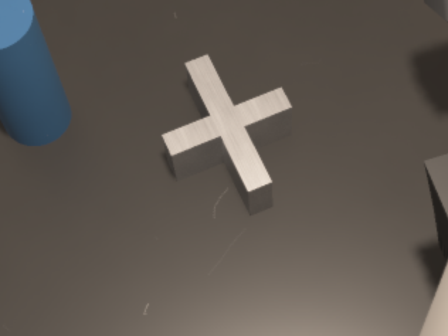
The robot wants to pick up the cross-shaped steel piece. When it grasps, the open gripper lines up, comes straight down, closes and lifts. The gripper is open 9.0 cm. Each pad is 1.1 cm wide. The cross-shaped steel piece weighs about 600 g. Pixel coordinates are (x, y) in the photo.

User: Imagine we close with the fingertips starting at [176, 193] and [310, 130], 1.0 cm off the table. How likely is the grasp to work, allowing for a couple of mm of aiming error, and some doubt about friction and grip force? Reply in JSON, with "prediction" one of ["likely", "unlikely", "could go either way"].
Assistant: {"prediction": "could go either way"}
